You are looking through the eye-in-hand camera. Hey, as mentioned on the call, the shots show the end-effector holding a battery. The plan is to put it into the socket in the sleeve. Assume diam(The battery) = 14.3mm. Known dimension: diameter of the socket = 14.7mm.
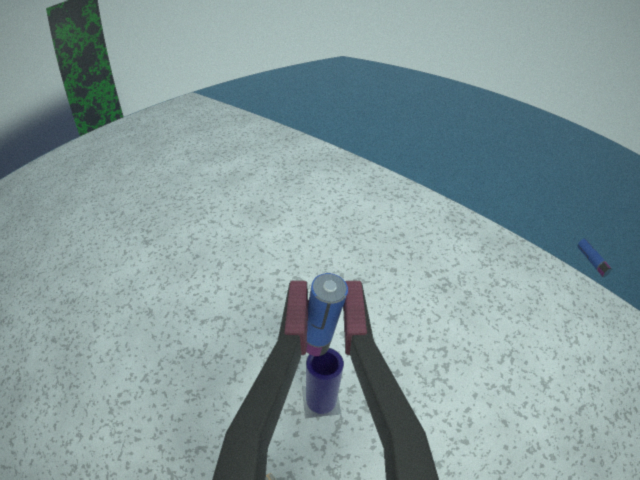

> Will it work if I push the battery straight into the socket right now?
Not yet. Tilt the battery's rear end 5 degrees to the left and 6 degrees away from the viewer, pivoting on its tip. Move the battery 5.5 mm to the right and 1.9 mm toward the viewer. Then push it straight in.

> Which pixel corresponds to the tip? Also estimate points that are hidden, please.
(315, 343)

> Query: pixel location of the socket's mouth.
(325, 362)

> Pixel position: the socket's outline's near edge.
(324, 374)

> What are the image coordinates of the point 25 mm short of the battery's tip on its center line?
(321, 319)

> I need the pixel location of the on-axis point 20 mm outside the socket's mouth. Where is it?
(326, 343)

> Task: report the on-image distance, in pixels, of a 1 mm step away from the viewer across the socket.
1.6

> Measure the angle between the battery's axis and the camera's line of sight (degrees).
26

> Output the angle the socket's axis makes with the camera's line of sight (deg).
29

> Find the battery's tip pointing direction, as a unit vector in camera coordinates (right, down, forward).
[-0.13, 0.68, 0.72]

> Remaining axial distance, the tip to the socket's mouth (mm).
16.4 mm

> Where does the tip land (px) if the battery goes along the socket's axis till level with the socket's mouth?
(315, 358)
